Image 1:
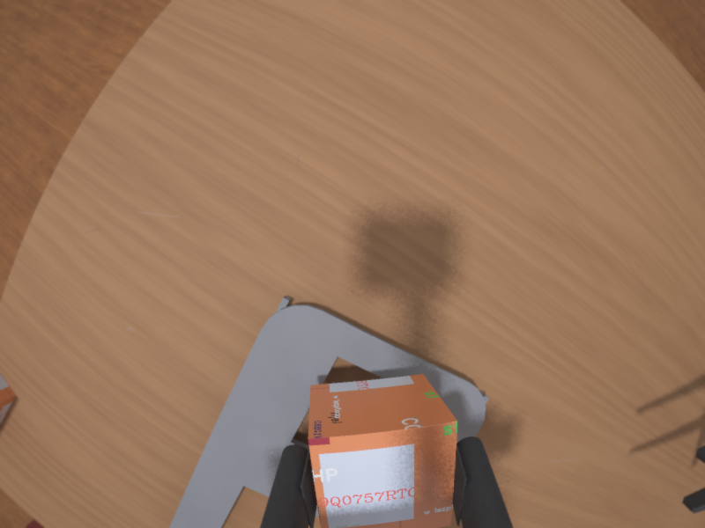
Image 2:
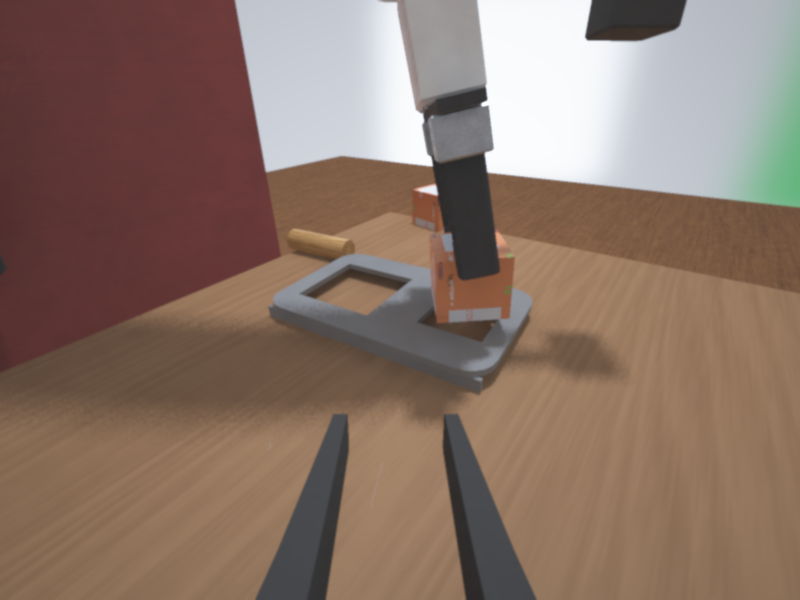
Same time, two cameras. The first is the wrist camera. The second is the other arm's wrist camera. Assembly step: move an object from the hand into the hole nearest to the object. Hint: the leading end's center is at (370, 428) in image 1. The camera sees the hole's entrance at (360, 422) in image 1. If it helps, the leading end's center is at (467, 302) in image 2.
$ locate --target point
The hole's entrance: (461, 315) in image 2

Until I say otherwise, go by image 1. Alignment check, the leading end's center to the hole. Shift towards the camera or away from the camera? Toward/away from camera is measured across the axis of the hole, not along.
away
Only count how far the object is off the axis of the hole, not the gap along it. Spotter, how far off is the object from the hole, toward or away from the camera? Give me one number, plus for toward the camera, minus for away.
+2.0 mm
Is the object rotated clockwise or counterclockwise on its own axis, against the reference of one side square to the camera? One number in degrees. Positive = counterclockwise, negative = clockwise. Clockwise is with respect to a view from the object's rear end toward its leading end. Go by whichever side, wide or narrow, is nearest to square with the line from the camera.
-10
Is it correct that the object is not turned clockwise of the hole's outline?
Yes
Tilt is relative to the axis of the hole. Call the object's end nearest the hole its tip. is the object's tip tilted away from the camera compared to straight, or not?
no
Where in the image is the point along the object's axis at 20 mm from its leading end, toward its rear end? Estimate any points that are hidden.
(377, 453)
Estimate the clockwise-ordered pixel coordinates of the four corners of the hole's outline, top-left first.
(337, 356), (430, 399), (380, 478), (290, 442)
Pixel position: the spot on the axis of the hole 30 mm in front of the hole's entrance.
(366, 454)
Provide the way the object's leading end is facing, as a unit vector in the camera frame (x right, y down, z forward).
[-0.08, -0.08, 0.99]
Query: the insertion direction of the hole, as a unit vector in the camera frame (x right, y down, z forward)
[-0.07, -0.03, 1.00]
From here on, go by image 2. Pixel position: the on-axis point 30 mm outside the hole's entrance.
(464, 277)
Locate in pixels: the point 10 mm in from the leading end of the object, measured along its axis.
(467, 290)
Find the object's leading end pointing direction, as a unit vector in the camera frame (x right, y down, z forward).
[0.07, 0.86, 0.50]
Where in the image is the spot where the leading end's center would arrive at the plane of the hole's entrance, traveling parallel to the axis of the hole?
(466, 317)
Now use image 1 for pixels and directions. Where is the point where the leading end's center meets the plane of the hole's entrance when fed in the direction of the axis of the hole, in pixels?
(367, 417)
